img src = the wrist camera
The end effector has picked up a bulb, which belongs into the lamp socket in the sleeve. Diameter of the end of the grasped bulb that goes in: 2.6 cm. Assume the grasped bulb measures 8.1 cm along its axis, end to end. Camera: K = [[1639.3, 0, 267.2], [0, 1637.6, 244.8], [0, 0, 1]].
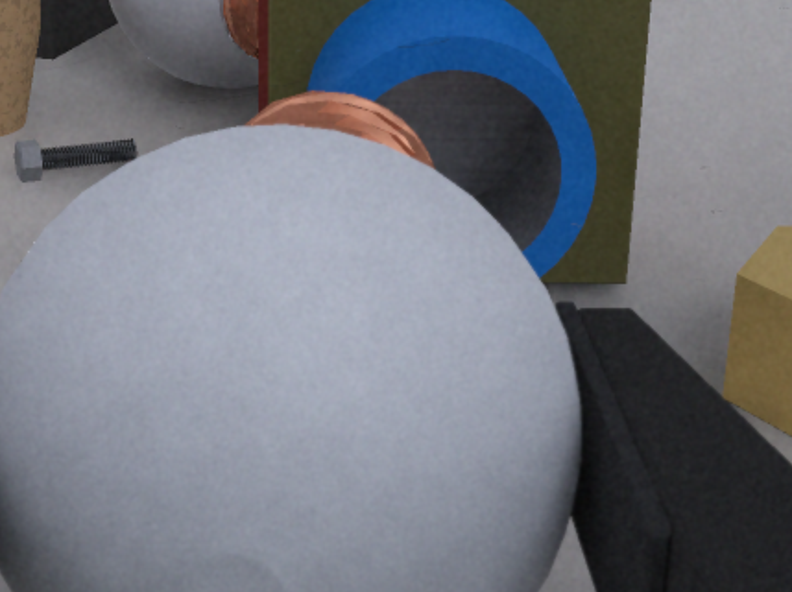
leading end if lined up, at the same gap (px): [457, 207]

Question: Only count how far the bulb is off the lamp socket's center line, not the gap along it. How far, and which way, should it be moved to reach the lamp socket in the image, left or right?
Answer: 14.2 mm right

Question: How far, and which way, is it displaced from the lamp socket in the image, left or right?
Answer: 14.2 mm left
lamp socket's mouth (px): [450, 177]
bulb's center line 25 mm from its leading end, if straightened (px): [333, 280]
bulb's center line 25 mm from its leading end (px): [309, 279]
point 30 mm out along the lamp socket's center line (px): [473, 273]

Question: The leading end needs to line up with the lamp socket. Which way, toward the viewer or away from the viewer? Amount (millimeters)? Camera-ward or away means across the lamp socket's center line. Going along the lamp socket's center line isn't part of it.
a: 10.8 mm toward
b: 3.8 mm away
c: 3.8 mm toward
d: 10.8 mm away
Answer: b

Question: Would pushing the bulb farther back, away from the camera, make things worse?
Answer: No
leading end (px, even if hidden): [330, 194]
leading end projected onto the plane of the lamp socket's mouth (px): [329, 164]
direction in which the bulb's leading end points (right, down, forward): [0.12, -0.37, 0.92]
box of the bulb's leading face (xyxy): [229, 96, 432, 288]

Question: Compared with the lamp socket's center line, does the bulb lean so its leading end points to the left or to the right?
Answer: right

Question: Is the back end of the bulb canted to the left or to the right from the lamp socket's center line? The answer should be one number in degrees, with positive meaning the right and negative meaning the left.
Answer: -5
